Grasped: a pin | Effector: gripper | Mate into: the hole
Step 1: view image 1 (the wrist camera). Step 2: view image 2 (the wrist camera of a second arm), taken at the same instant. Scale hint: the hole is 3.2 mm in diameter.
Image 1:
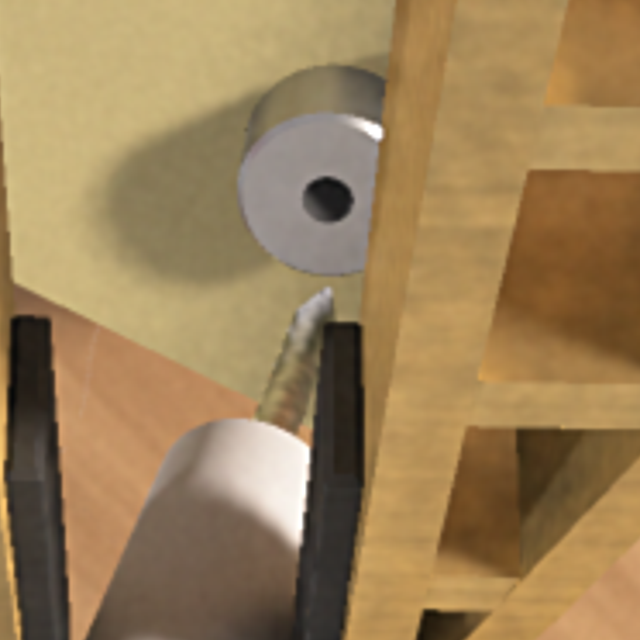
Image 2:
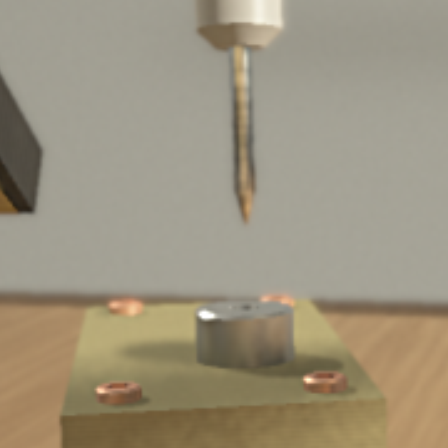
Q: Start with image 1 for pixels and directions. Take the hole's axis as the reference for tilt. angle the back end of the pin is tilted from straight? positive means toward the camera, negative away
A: +3°
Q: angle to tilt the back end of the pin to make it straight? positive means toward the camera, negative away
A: -3°
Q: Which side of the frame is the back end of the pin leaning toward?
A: Left
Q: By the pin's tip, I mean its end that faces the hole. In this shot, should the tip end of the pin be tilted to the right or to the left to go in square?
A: It should be tilted to the left.
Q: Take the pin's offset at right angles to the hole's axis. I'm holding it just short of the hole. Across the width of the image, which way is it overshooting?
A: To the right.
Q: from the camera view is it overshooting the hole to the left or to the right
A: to the right
